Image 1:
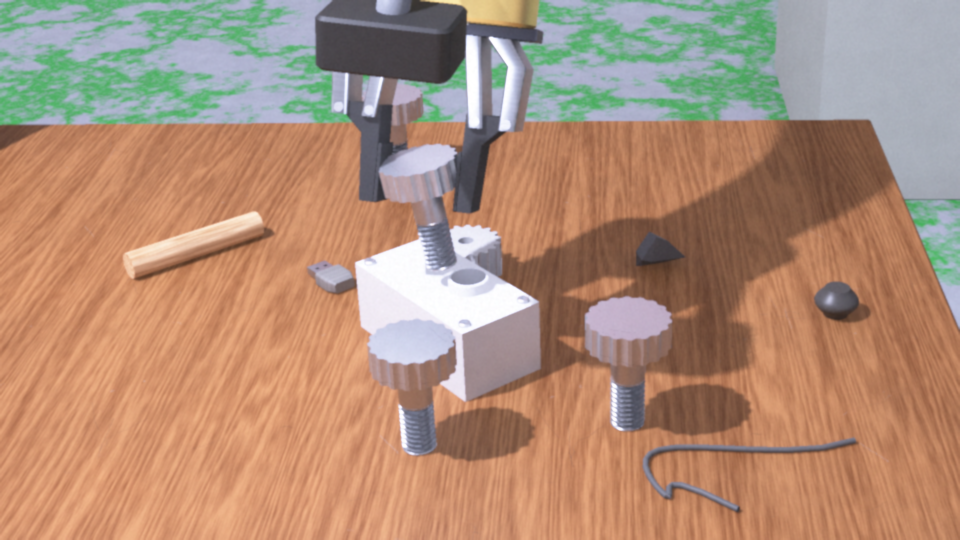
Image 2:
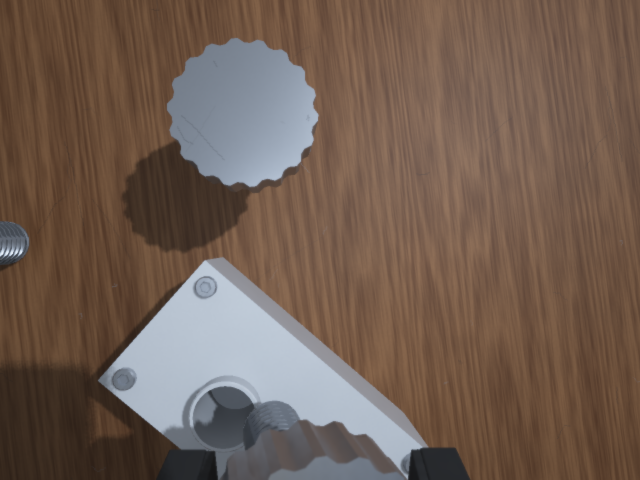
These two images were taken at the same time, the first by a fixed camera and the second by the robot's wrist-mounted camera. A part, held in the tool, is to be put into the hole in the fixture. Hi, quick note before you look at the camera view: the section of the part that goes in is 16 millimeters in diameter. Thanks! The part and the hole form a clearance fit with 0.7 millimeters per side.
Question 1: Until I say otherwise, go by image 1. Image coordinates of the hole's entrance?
(468, 276)

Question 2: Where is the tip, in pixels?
(441, 264)

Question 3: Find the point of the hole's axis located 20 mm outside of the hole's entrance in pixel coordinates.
(466, 240)

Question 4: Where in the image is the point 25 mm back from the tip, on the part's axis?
(431, 218)

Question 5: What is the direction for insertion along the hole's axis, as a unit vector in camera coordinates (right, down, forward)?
[0.04, 0.88, 0.47]

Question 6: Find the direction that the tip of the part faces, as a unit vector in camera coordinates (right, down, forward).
[0.20, 0.89, 0.42]

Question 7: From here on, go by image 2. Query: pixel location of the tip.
(271, 428)

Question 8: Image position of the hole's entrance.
(224, 417)

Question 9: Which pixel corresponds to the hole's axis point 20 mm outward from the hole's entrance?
(212, 451)

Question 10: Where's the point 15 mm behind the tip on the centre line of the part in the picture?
(280, 455)

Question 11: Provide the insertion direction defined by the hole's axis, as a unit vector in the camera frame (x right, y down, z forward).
[-0.08, 0.02, 1.00]

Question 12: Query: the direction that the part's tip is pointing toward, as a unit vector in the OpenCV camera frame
[-0.24, 0.01, 0.97]

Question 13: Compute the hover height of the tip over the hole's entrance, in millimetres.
5 mm

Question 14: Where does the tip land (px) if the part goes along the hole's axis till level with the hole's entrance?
(272, 420)

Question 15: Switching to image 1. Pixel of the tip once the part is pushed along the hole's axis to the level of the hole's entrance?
(442, 273)

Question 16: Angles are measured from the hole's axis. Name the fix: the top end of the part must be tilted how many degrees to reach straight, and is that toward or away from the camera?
3 degrees toward the camera

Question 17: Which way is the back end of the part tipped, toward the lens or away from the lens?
Away from the lens

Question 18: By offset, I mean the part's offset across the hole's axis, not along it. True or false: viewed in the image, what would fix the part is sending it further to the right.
True

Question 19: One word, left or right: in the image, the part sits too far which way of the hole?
left
